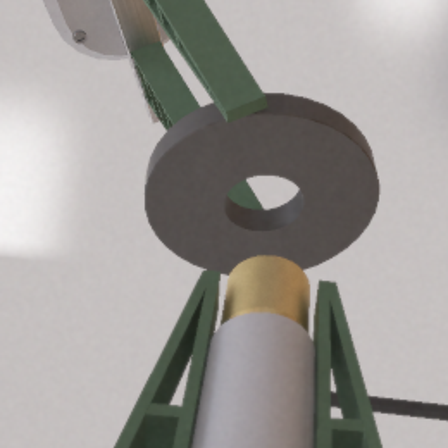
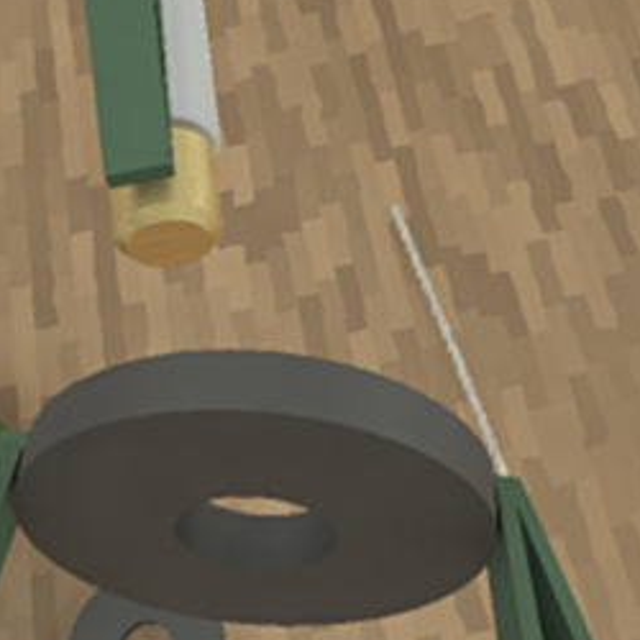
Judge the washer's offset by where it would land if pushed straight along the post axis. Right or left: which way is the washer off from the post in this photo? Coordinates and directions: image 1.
It's off to the left.
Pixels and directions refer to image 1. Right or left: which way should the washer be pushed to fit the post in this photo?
It should be pushed to the right.
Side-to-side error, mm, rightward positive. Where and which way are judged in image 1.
-2.7 mm
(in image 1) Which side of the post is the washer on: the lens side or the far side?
the far side
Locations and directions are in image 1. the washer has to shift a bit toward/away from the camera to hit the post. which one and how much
toward, 8.8 mm
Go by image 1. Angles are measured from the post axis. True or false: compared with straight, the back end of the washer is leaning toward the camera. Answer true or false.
true
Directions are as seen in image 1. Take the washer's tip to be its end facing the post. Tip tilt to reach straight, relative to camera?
11° toward the camera.
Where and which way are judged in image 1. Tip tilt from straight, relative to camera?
11° away from the camera.
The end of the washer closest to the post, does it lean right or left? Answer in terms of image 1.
It leans right.
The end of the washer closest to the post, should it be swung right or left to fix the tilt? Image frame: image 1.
It should be swung left.
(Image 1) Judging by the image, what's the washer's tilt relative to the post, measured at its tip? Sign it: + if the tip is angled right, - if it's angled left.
8°
